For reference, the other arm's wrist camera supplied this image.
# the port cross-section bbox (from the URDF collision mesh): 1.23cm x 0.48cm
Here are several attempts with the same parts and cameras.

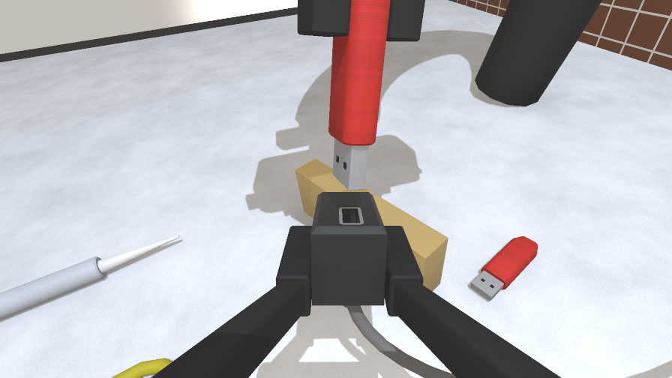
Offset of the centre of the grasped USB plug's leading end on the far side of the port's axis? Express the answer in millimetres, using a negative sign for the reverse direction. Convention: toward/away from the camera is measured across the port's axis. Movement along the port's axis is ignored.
-3.5

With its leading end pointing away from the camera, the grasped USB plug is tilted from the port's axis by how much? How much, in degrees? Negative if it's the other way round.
+7

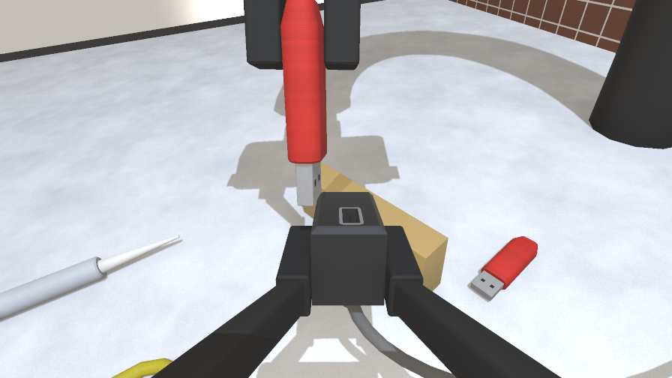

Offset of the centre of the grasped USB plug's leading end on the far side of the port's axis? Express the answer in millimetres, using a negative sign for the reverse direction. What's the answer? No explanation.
+0.4

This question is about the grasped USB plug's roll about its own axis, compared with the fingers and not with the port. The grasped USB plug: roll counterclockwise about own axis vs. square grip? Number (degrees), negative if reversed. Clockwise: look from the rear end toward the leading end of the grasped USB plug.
-8

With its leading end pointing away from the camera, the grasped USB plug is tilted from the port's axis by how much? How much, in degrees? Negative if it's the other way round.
+3

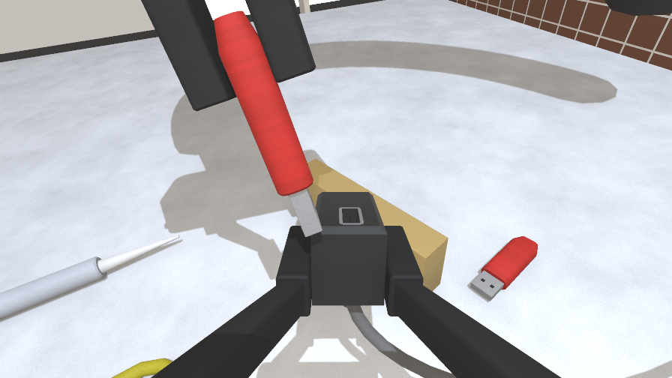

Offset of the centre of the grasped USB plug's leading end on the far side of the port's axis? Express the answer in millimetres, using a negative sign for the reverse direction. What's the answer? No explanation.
-9.5

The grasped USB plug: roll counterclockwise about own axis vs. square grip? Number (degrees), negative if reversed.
+9

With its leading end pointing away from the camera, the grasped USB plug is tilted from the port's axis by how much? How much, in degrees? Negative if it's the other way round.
+6

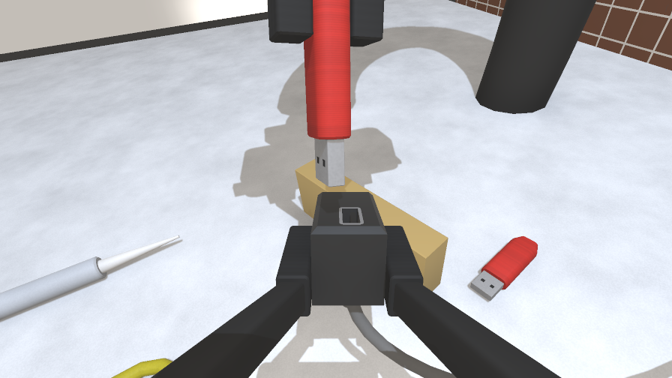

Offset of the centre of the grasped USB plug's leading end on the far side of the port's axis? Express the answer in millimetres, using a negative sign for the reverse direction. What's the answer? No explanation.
-3.3

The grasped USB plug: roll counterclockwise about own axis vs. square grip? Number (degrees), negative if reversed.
0

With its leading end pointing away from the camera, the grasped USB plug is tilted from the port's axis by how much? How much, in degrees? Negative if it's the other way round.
-2

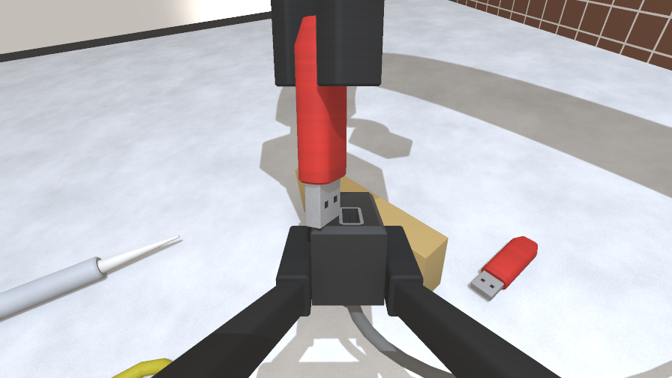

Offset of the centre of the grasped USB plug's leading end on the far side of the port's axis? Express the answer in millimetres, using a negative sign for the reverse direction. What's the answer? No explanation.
-4.4

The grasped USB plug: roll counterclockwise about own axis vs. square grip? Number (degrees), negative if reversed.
+28

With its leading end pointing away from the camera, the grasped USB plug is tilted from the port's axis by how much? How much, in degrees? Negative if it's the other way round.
0

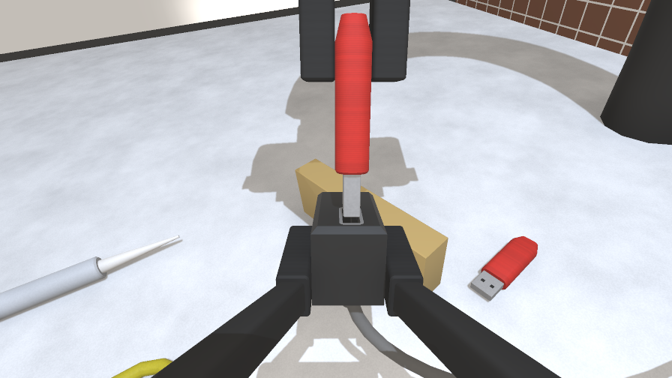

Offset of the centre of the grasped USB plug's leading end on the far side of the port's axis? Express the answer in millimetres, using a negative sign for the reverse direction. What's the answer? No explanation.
0.0

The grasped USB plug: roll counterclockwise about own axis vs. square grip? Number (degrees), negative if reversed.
0

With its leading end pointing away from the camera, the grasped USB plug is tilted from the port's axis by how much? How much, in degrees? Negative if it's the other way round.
0

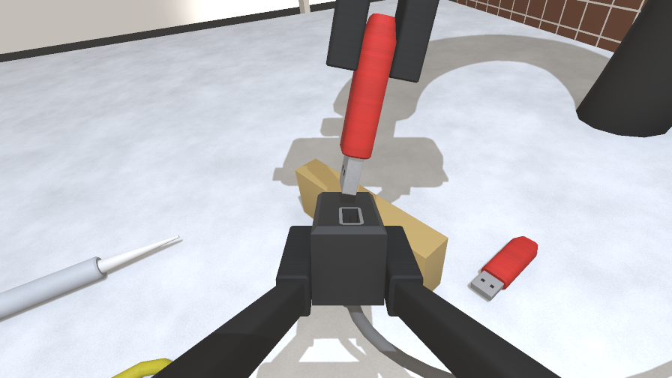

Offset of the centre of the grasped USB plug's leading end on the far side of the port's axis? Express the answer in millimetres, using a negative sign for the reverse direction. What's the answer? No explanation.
+12.9

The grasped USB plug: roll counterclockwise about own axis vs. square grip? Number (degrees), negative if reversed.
0

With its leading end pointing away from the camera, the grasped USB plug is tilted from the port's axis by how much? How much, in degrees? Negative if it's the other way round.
+4

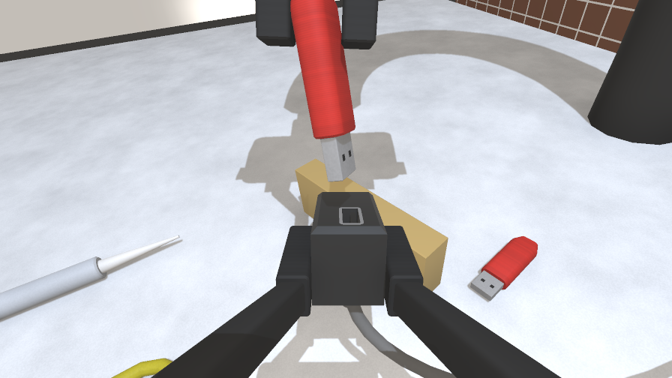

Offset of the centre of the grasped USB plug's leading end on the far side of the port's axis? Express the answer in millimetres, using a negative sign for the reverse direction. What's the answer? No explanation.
+2.3

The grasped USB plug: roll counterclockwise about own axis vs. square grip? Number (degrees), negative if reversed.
-21
